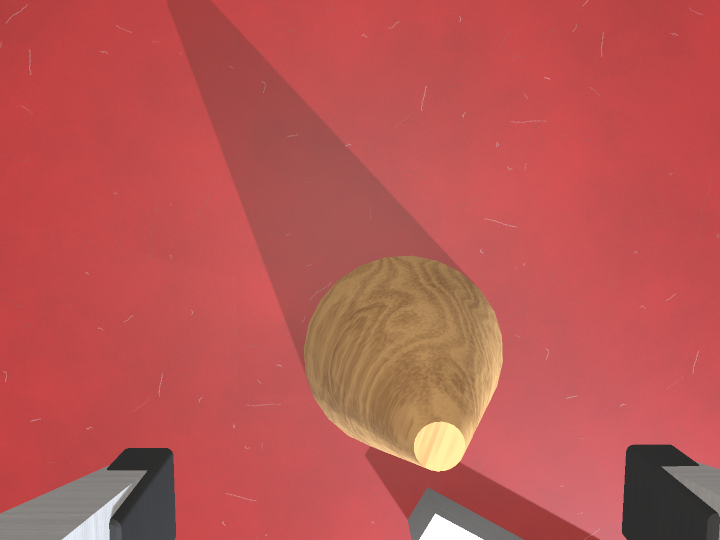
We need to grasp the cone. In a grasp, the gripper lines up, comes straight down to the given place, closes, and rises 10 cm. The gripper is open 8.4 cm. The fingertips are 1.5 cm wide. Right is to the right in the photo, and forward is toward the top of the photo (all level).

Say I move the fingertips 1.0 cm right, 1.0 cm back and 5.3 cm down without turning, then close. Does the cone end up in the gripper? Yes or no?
Yes
